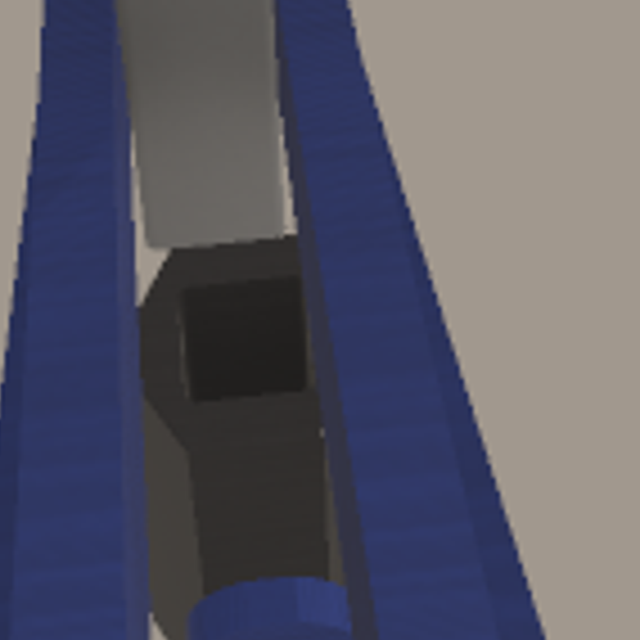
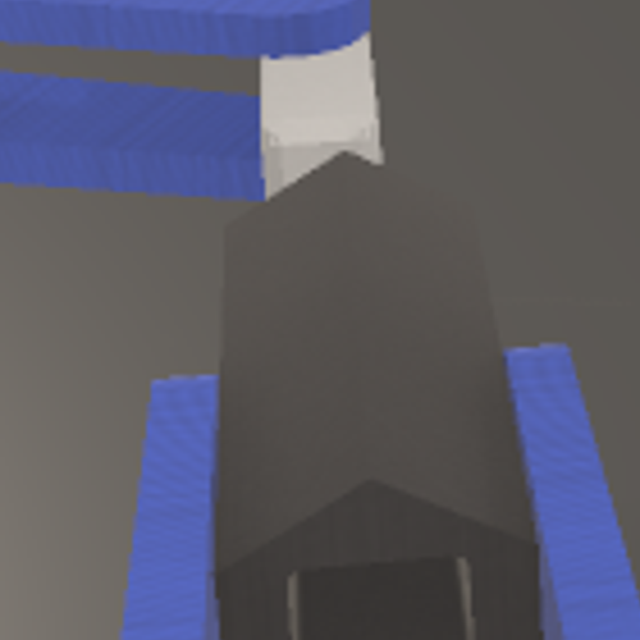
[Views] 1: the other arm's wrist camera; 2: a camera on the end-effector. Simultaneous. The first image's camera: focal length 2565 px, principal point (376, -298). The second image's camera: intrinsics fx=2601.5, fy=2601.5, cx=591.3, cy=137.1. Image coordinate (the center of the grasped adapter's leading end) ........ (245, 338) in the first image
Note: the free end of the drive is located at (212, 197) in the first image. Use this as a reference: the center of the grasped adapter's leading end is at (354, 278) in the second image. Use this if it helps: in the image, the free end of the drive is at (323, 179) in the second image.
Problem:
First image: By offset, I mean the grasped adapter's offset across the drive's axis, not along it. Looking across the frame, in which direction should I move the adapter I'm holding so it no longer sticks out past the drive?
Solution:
To the left.
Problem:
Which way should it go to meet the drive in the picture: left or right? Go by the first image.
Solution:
Left
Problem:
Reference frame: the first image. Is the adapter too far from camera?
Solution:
Yes
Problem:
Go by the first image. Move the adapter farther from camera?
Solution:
No
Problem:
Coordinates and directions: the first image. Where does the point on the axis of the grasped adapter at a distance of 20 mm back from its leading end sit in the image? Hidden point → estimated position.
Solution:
(255, 462)
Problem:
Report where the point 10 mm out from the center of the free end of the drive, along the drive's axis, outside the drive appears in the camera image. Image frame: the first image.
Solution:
(219, 273)
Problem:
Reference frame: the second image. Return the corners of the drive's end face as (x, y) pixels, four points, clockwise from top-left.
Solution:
(270, 138), (368, 130), (375, 220), (278, 228)
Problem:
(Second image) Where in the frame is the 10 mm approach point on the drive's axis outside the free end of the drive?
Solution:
(326, 229)
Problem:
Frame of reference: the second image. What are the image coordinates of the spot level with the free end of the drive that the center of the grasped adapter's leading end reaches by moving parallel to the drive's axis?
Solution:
(345, 159)
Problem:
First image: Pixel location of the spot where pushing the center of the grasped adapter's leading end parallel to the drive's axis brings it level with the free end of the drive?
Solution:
(232, 172)
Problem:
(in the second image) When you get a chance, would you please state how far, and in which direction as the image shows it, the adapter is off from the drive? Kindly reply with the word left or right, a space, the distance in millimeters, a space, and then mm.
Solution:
right 1.8 mm
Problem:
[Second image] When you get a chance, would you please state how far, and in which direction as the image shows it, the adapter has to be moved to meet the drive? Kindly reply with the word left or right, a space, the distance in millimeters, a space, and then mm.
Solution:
left 1.8 mm
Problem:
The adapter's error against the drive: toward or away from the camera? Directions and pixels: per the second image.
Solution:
Toward
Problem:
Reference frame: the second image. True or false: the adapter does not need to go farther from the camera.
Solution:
False
